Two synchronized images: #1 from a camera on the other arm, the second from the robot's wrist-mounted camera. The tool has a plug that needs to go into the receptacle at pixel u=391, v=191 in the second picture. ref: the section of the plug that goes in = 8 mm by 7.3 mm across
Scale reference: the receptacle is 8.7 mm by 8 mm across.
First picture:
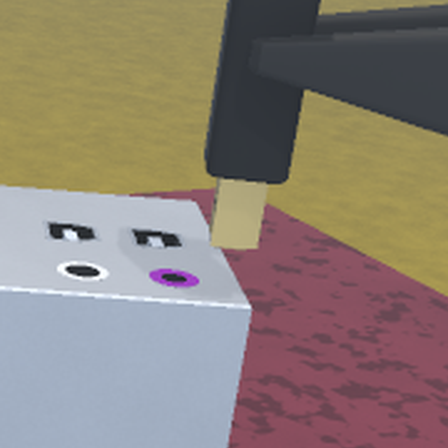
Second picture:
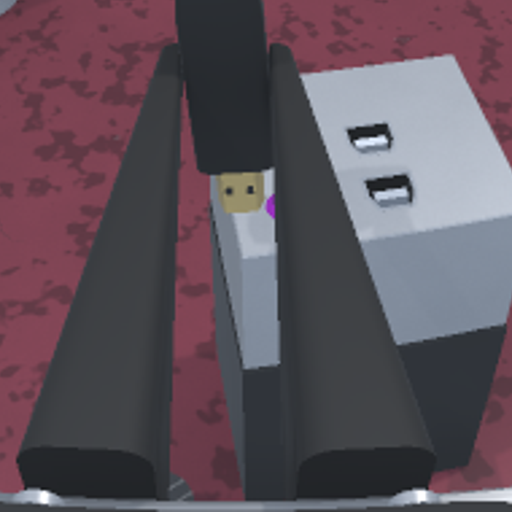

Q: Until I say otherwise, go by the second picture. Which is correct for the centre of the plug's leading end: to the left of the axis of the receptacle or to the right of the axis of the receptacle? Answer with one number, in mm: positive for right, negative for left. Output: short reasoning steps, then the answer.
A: Bottom at (242, 198), receptacle at (391, 191)
Gap along the axis ≈ 10.4 mm
Pushed straight in, it lands at (242, 237)
Its miss has a component of 146.1 px left
Scale that way ≈ 5.39 px/mm
Offset = 146.1 / 5.39 = 27.1 mm
Final answer: -27.1

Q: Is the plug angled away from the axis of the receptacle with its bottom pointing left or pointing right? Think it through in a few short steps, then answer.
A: Bottom at (242, 198)
30 mm back along its center line: (226, 66)
If it were straight, that would be at (239, 67)
The difference has a component of 12.3 px left
At about 6.32 px/mm, that's 12.3 / 6.32 = 1.9 mm
Its top leans asin(1.9 / 30) = 4° that way, so its bottom points right
Final answer: right

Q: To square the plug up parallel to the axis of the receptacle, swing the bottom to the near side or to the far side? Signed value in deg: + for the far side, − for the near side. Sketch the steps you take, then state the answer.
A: If it were straight, the plug would be seen about 44° from end-on
It's seen about 44° from end-on
Its top leans 44 - 44 = 0°
Final answer: 0

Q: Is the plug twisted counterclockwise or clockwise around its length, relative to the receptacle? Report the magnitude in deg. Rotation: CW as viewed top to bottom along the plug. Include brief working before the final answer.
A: Across its bottom, its midline runs from (219, 200) to (264, 197)
Matched to the receptacle, that would run from (219, 202) to (264, 194)
So it's rolled about 8° clockwise
Final answer: clockwise, 8°

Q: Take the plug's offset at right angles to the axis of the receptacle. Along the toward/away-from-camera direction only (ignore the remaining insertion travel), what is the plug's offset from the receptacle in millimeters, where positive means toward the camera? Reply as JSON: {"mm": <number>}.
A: {"mm": 13.4}
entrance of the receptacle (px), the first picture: (157, 238)
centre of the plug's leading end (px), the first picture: (232, 240)
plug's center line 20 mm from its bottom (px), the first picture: (253, 117)
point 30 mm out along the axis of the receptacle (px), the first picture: (182, 69)
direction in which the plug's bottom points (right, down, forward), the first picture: [-0.08, 0.87, 0.48]
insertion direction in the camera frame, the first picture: [-0.09, 0.90, 0.42]
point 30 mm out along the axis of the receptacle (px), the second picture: (403, 70)
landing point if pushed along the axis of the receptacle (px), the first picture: (222, 302)

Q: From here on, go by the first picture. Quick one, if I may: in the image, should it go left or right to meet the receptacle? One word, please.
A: left

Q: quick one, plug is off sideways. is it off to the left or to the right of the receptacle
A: to the right
